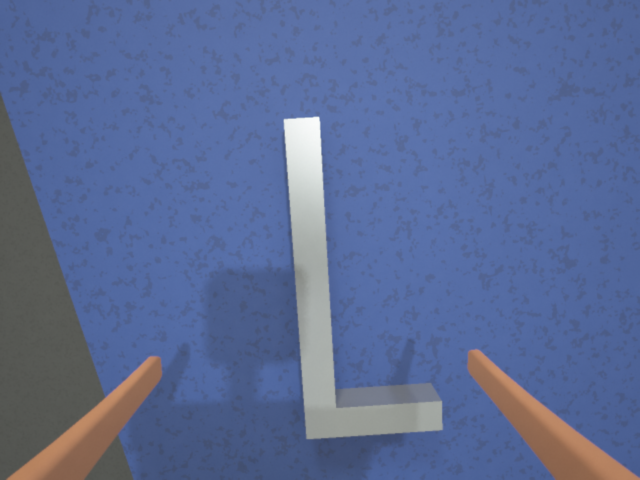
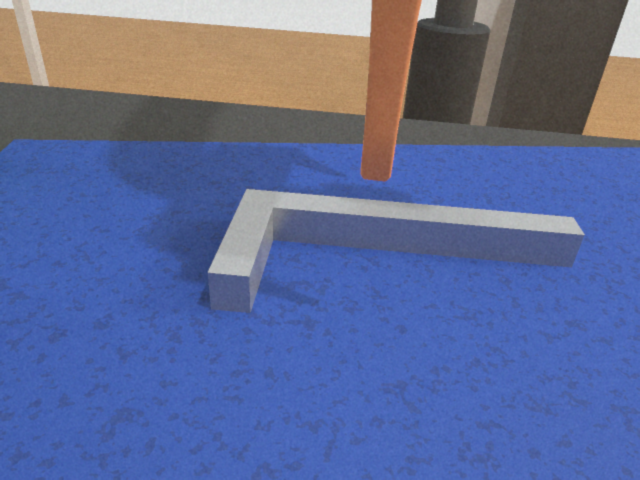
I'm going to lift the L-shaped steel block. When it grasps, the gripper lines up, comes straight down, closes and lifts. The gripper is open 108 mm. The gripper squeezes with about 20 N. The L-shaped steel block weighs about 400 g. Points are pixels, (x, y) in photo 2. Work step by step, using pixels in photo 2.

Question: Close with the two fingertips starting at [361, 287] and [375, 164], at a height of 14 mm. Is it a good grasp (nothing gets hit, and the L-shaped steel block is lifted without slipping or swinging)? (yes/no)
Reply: Way in: clear.
The fingers overlap it by 3 mm from their tips.
Width at the pads: 14 mm
Once gripped, the pads press on it head-on.
Weight: about 400 g
Center of mass: [367, 233], 8 mm horizontally from the middle of where it's gripped
The pads can hold that.
Answer: yes
